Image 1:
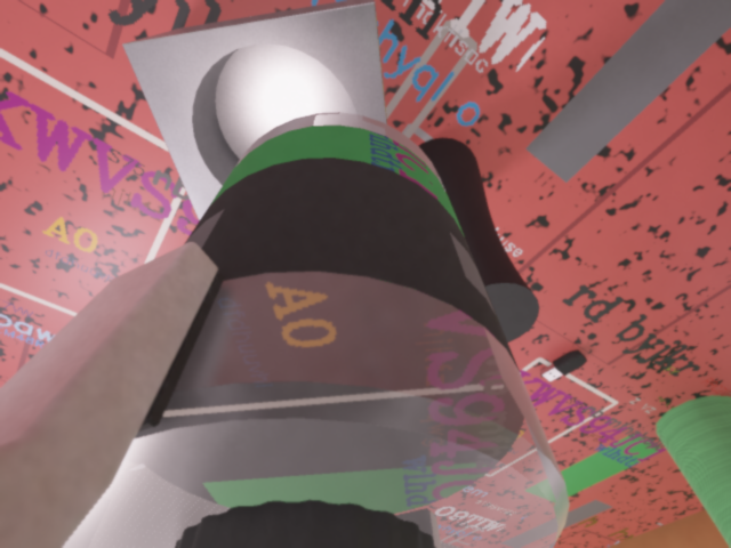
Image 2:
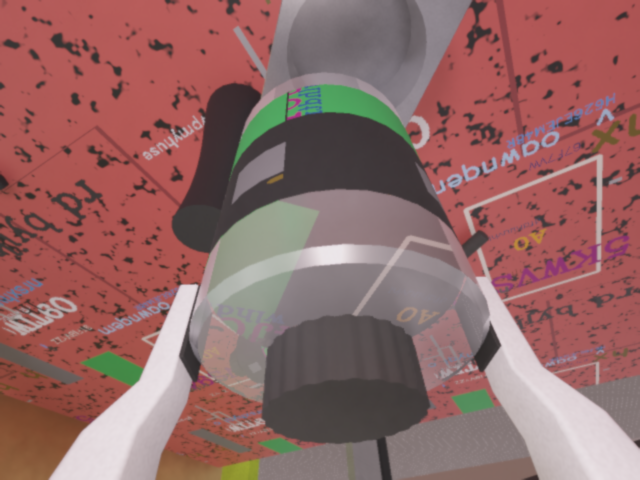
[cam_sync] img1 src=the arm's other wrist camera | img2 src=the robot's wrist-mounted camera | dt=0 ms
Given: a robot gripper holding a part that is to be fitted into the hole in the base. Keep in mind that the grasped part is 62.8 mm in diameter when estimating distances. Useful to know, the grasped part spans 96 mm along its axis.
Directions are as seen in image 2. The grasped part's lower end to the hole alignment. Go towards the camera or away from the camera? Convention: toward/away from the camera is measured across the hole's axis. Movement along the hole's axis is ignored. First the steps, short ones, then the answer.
Image 2: leading end at (323, 156), hole at (356, 58)
Image 1: leading end at (337, 222), hole at (277, 138)
Let g be the gap along the axis, d the offset away from image 2's camera, and s the offset to the right in image 2
s ≈ -21.8 mm
In image 2 it looks 25.9 mm out along the axis: 0.3 g + 0.94 d + 0.19 s = 25.9
In image 1 it looks 12.0 mm out along the axis: 0.35 g - 0.89 d - 0.28 s = 12.0
Solving: g = 54.2 mm, d = 14.7 mm
=> towards
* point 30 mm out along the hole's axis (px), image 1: (262, 168)
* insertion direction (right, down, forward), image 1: [-0.01, -0.60, 0.80]
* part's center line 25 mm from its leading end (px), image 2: (326, 194)
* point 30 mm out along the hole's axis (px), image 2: (364, 81)
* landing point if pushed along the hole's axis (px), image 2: (318, 101)
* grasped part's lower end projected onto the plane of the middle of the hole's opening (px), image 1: (343, 156)
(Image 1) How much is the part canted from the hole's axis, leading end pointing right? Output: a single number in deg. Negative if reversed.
0
